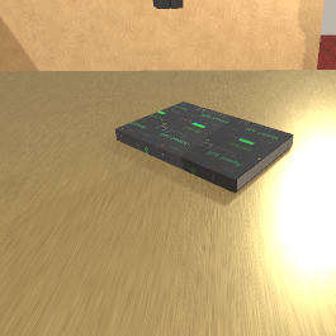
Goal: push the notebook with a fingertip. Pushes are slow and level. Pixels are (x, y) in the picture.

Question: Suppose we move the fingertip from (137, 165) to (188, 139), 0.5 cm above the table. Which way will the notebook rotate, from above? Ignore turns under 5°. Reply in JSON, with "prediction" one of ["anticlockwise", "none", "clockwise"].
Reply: {"prediction": "clockwise"}
